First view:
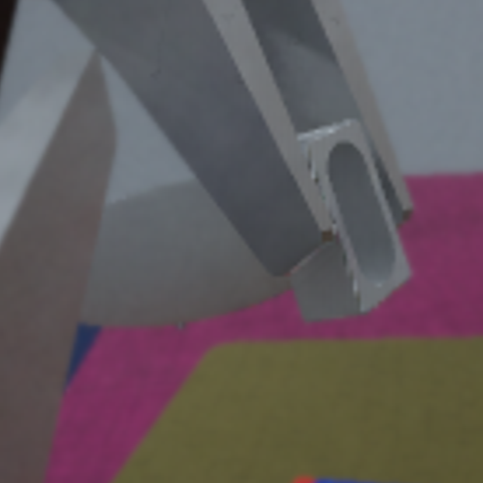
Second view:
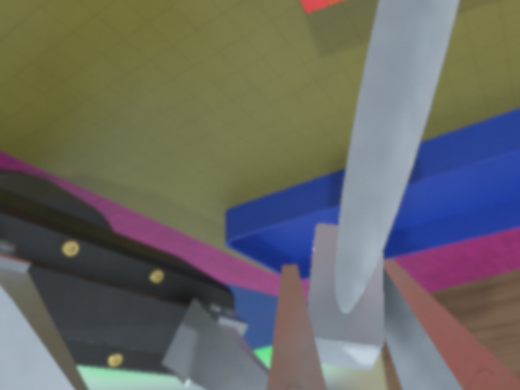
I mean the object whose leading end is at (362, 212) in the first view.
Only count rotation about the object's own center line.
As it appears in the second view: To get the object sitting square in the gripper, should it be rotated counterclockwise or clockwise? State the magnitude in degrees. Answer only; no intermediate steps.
12° counterclockwise
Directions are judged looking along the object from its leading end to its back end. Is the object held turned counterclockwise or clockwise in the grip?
counterclockwise
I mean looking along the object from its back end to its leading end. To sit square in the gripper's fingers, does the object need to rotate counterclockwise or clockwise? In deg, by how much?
12° counterclockwise
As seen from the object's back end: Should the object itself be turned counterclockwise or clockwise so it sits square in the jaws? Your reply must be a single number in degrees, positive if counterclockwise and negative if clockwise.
+12
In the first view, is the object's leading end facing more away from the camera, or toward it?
toward
